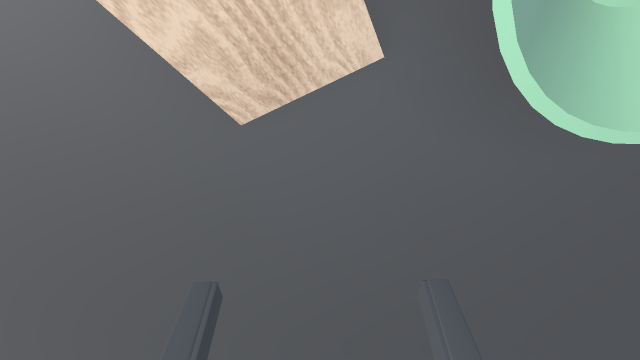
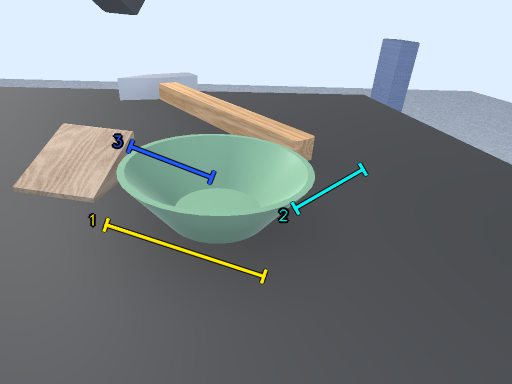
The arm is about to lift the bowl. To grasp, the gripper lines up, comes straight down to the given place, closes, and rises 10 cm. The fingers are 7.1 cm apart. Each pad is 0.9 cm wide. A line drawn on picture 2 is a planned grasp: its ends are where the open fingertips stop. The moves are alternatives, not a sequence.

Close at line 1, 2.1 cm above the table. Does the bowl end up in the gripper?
No.

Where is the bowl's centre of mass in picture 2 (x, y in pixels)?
[218, 193]

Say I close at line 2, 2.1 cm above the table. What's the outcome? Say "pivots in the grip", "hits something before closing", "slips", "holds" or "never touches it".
hits something before closing
